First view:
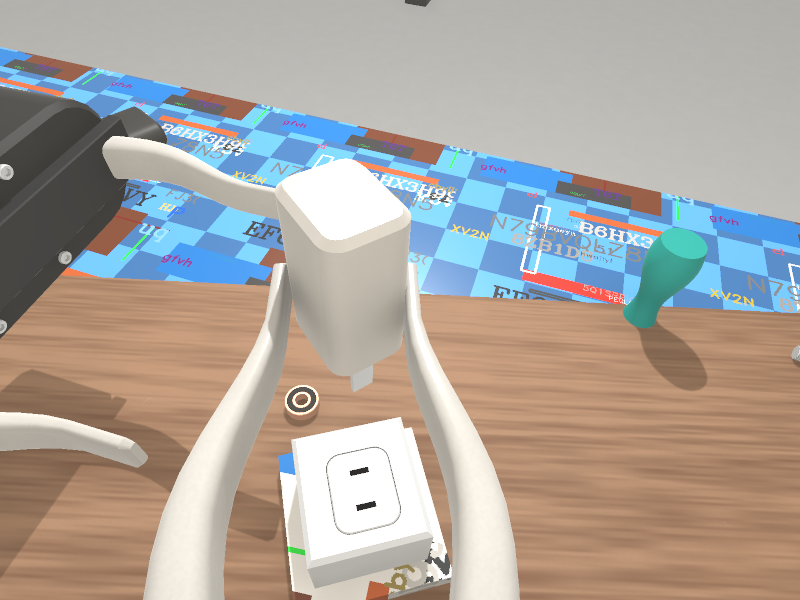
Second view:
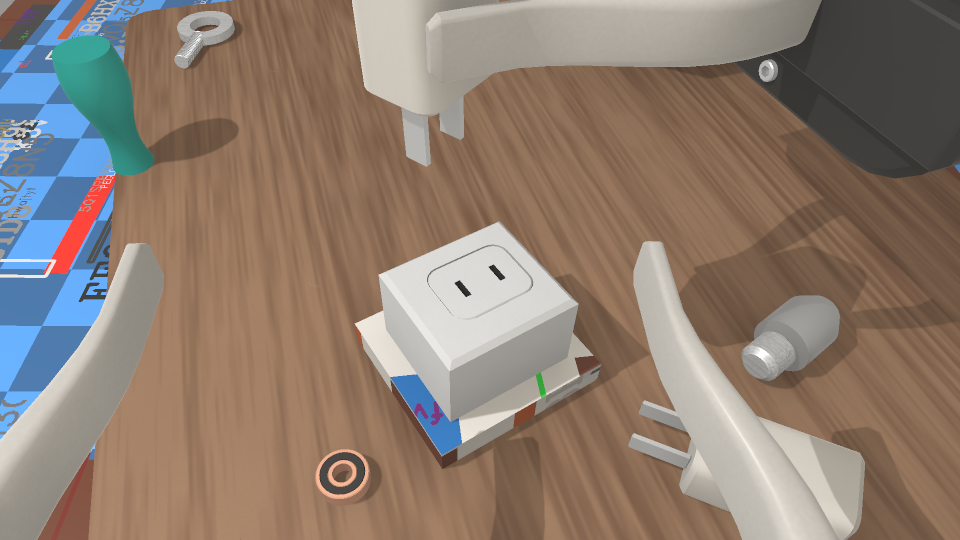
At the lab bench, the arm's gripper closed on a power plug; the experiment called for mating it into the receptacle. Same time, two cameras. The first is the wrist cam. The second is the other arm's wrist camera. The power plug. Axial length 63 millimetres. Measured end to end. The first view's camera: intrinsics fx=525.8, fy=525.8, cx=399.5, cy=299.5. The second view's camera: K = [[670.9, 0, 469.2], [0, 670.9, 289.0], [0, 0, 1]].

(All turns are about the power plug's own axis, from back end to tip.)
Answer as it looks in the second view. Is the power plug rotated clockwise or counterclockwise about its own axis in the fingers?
counterclockwise

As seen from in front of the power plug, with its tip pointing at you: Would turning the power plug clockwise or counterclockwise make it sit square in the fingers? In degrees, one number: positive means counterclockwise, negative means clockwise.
+32

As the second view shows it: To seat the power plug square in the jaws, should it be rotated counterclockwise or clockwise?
clockwise

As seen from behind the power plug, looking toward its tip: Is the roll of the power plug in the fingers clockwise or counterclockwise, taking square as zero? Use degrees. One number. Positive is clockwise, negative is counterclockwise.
-32
